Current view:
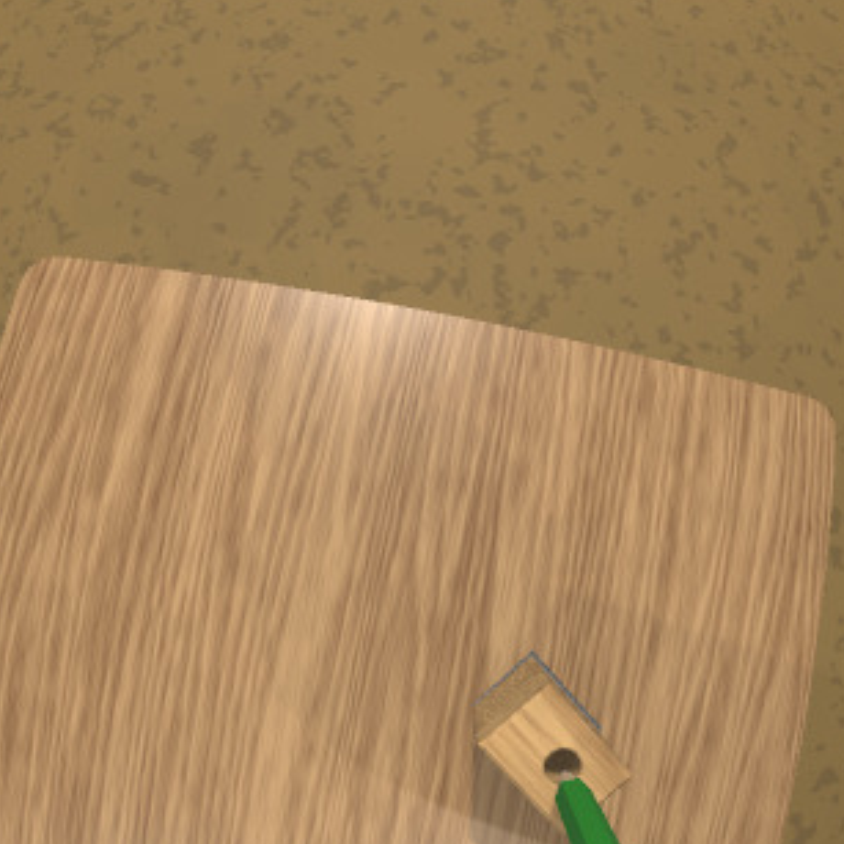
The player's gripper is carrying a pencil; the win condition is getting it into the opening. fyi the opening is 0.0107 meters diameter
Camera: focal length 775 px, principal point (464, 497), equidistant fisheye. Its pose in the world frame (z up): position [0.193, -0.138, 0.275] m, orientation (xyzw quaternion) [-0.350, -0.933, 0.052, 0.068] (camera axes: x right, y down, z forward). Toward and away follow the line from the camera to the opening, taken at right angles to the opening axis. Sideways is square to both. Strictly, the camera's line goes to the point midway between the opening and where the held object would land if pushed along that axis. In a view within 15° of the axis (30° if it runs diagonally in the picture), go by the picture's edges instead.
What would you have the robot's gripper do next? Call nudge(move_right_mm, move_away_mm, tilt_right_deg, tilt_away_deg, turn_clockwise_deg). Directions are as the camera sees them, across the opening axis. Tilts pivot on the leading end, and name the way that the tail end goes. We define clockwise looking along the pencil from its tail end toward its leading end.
nudge(0.4, 0.3, 0, 0, 0)
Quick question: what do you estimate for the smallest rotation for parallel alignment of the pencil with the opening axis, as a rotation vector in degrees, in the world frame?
[0, 0, 0]
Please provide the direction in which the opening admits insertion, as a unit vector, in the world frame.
[-0.12, 0.00, -0.99]
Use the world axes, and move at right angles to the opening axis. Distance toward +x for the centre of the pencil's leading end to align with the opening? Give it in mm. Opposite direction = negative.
0
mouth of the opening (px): (562, 767)
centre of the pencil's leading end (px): (562, 770)
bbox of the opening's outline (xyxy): [544, 749, 581, 785]
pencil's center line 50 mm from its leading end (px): (589, 832)
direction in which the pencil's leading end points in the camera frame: [0.00, 0.07, 1.00]
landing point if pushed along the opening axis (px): (561, 767)
